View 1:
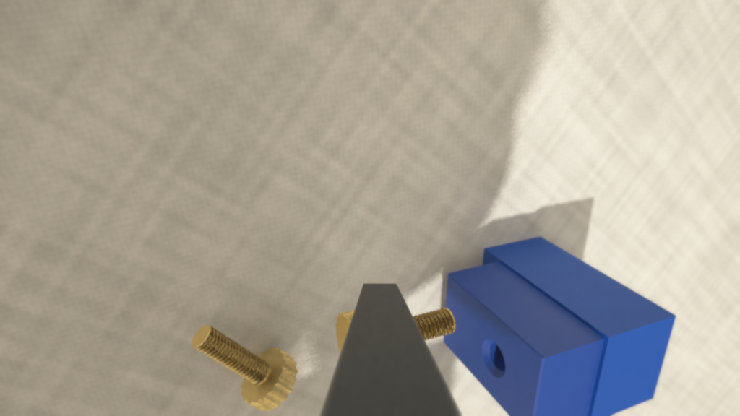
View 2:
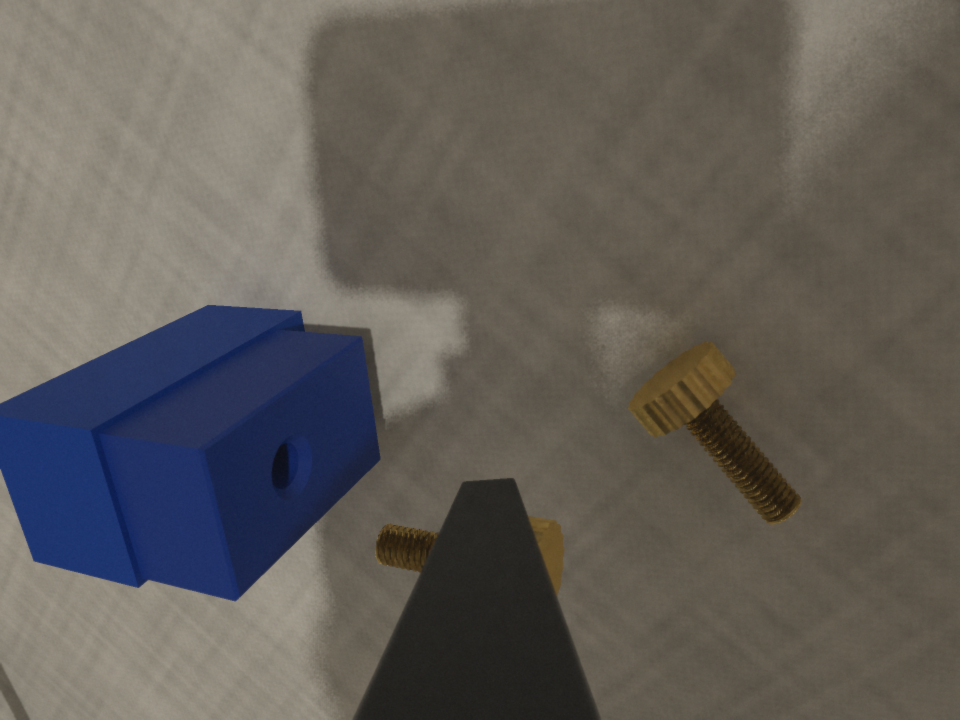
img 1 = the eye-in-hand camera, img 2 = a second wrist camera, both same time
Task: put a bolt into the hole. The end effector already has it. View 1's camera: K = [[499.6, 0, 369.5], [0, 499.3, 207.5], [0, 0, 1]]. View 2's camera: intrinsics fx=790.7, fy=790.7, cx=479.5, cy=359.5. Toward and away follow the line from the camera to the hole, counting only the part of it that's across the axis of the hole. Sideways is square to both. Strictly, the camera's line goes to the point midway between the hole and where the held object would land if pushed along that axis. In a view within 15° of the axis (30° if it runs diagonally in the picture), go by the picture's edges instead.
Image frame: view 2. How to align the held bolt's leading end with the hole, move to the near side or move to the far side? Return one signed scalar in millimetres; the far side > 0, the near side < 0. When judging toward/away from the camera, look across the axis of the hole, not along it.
-8.0
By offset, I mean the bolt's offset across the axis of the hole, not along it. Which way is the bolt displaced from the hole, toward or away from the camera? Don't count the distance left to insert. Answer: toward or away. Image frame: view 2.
away
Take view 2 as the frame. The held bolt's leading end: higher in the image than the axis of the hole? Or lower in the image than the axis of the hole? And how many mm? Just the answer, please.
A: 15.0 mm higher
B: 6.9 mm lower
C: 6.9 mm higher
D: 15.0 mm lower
B
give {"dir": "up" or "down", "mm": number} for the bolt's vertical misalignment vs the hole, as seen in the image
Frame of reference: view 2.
{"dir": "down", "mm": 6.9}
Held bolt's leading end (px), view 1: (449, 320)
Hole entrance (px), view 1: (493, 358)
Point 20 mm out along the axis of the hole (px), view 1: (403, 386)
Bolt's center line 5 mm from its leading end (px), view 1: (425, 326)
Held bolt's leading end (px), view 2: (384, 543)
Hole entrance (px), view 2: (292, 467)
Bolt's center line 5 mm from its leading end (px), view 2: (421, 551)
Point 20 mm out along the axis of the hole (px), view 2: (445, 491)
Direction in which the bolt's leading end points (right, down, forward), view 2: [-0.92, -0.08, 0.39]
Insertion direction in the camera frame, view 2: [-0.92, -0.08, 0.39]
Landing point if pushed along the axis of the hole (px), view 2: (317, 530)
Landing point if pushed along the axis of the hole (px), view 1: (491, 308)
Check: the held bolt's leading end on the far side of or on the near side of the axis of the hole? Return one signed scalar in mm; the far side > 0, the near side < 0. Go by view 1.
-5.4
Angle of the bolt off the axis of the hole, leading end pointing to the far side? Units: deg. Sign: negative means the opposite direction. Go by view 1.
0
